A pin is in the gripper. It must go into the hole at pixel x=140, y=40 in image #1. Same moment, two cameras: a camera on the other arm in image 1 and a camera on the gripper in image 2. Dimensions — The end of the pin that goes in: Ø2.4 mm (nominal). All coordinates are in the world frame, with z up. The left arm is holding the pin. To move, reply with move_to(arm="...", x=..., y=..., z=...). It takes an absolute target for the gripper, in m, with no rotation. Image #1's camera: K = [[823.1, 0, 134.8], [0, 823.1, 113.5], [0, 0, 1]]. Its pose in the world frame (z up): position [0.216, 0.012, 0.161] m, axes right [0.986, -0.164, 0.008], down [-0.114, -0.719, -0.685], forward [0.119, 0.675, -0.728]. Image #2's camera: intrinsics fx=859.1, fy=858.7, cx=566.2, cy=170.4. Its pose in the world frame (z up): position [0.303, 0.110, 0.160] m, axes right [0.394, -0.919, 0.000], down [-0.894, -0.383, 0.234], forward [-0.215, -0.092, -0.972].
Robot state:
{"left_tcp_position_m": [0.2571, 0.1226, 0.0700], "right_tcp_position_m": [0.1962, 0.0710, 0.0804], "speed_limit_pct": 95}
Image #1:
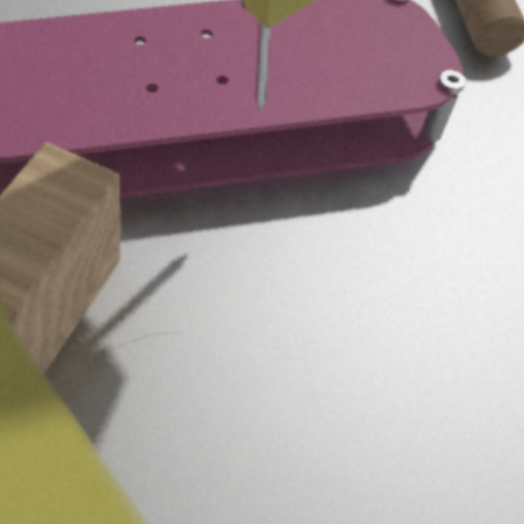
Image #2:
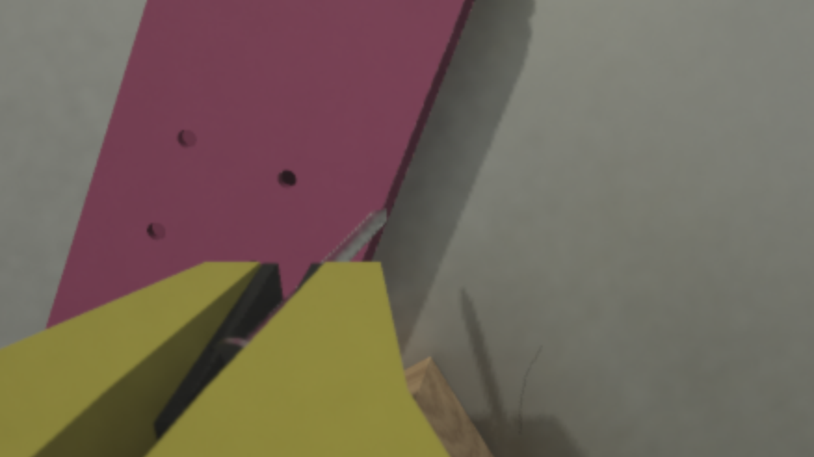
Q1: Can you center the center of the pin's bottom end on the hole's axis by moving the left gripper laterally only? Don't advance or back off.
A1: move_to(arm="left", x=0.2380, y=0.1542, z=0.0700)
